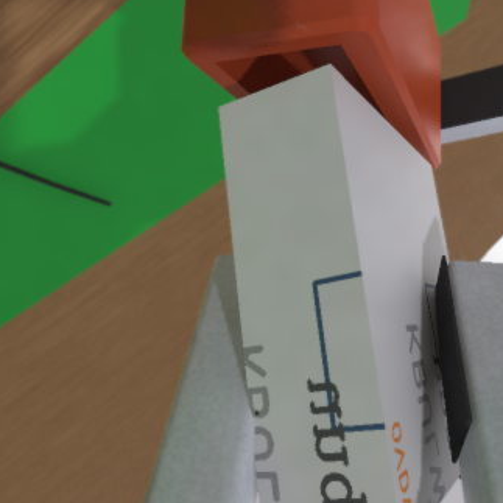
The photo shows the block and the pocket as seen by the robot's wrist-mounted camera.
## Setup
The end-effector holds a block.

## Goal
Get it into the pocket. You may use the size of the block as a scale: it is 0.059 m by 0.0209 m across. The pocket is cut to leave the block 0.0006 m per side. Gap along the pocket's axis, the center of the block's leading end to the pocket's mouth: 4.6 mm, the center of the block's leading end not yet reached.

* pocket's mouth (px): (335, 122)
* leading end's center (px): (347, 142)
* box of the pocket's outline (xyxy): [213, 44, 411, 165]
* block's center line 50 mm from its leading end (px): (384, 385)
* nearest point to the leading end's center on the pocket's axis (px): (334, 143)
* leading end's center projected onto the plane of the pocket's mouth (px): (347, 121)
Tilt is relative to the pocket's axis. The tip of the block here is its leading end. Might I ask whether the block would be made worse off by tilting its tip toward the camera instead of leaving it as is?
No
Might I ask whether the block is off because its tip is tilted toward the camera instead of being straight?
No
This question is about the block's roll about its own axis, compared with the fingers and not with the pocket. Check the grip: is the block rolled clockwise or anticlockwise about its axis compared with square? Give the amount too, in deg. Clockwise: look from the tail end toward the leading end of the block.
anticlockwise, 24.2°
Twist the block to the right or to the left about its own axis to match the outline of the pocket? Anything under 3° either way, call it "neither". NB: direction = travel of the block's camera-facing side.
right
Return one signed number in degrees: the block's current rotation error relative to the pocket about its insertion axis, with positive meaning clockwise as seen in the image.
-6.7
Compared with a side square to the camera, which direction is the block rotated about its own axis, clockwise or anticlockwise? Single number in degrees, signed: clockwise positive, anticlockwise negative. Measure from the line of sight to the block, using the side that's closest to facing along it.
-20.9
